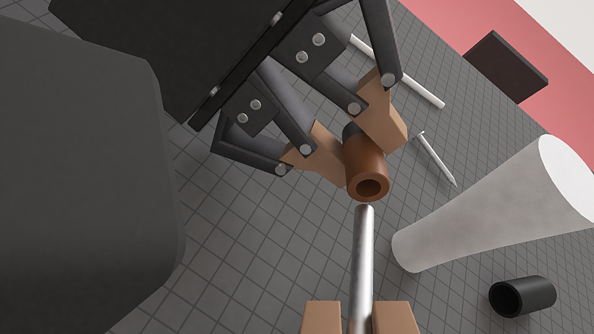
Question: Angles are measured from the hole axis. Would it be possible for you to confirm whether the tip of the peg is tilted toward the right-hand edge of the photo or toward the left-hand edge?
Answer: It is tilted toward the right-hand edge.

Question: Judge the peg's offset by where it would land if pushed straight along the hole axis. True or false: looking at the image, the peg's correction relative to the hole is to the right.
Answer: True

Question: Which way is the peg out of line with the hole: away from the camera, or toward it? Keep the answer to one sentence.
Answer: It is out of line away from the camera.
